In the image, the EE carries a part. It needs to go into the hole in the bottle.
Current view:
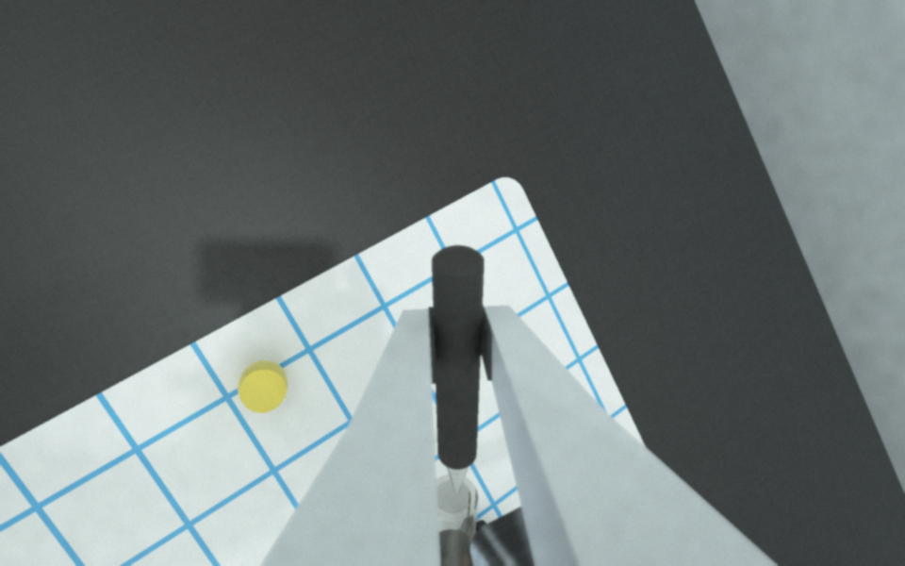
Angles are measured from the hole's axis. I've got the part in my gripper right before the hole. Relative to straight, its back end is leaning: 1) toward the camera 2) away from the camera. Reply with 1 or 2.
2
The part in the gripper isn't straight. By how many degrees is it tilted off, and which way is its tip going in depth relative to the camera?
2°, tip toward the camera
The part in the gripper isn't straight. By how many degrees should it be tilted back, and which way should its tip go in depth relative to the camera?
2°, tip away from the camera
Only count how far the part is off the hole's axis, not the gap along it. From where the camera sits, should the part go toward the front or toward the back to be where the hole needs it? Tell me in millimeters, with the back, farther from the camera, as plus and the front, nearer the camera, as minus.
-2 mm
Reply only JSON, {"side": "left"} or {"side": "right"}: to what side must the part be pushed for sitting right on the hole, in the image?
{"side": "left"}
